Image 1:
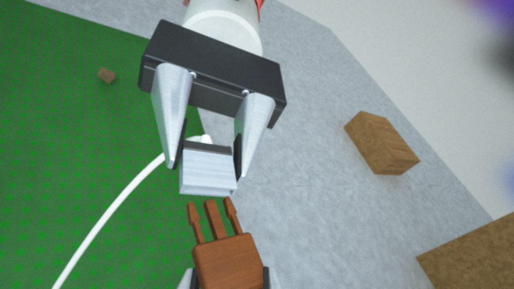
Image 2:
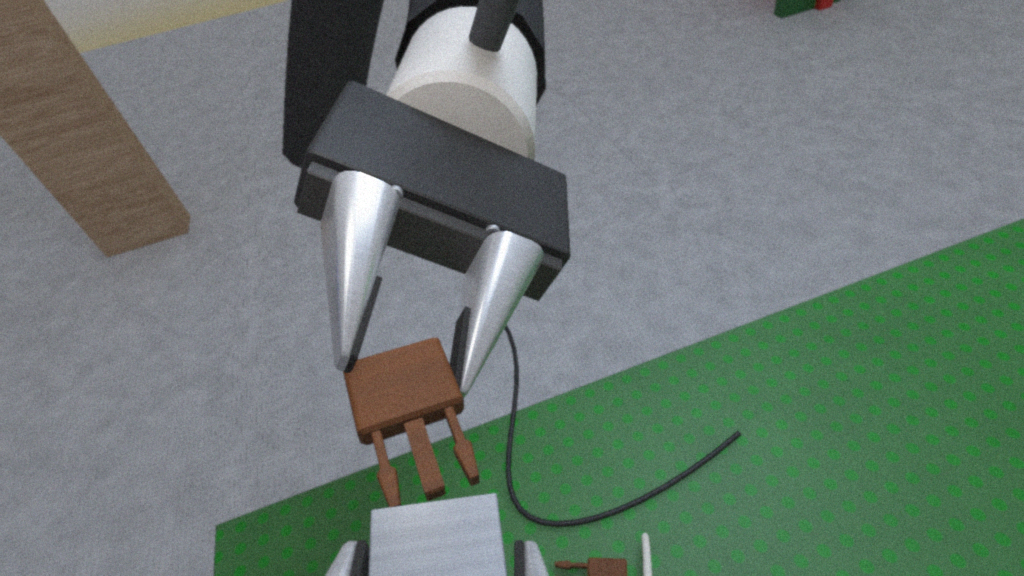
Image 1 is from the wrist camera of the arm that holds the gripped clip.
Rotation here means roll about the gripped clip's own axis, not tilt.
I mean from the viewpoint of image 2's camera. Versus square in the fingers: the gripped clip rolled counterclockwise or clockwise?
counterclockwise
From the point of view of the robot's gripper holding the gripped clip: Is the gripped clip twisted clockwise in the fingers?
yes
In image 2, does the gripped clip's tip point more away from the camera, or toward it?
toward
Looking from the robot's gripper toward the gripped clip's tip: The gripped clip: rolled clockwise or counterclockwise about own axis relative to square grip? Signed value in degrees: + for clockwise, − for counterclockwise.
27
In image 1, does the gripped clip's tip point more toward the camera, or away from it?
away
